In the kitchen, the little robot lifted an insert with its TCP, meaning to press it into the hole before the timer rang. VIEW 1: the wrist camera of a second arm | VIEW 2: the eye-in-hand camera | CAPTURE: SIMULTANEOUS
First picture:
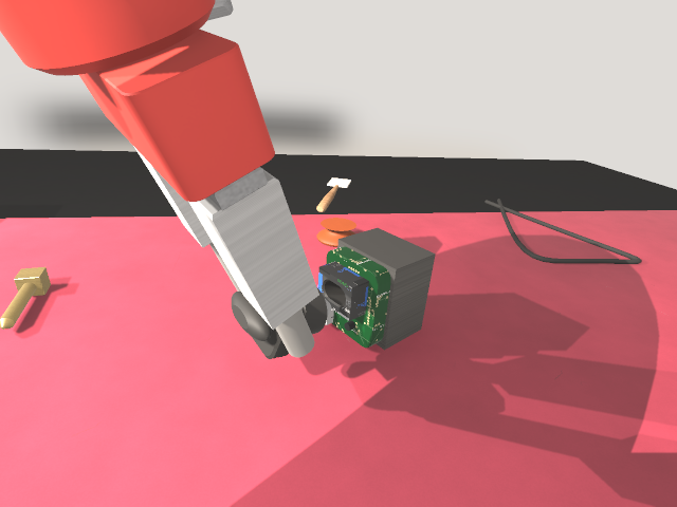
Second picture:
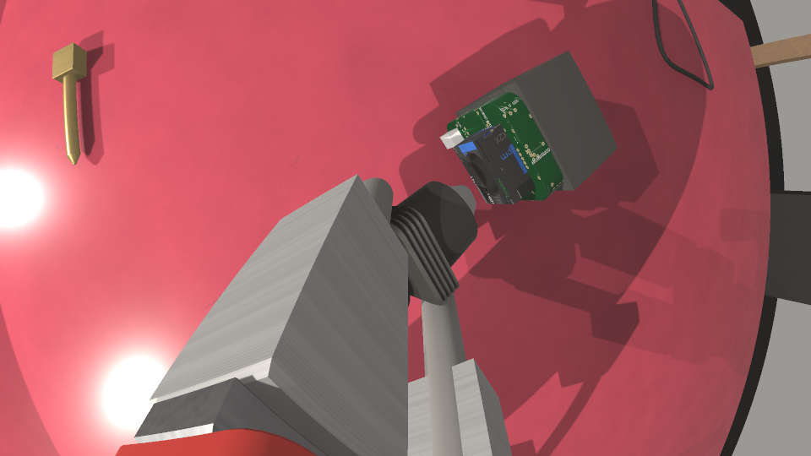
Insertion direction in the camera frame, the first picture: [0.76, -0.24, 0.61]
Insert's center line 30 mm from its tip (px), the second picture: (421, 239)
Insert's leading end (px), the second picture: (467, 196)
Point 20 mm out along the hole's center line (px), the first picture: (307, 303)
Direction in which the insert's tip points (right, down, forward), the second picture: [0.68, -0.60, 0.42]
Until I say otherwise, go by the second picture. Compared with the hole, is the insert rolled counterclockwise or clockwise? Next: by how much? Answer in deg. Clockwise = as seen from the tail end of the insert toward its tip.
Clockwise, 11.3°
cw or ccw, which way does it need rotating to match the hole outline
ccw
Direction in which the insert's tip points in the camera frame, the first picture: [0.70, 0.00, 0.71]
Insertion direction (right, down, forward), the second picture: [0.79, -0.59, 0.19]
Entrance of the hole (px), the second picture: (482, 174)
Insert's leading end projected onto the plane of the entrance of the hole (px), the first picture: (338, 300)
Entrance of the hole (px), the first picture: (333, 293)
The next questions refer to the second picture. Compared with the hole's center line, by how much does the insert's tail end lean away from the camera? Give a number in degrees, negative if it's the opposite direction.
-14.4
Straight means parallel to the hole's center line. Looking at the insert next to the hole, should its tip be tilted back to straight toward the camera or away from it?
Its tip should be tilted back toward the camera.
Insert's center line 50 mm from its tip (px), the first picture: (253, 314)
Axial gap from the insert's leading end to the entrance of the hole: 10 mm
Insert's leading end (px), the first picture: (325, 305)
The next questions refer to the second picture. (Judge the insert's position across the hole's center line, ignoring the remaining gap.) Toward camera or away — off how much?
3 mm away from the camera.
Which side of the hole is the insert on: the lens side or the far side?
the far side
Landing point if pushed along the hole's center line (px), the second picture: (484, 183)
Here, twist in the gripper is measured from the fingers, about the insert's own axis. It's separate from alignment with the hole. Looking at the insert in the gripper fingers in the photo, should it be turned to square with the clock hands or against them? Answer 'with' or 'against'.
against
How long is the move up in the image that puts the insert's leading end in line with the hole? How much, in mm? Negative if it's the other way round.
4
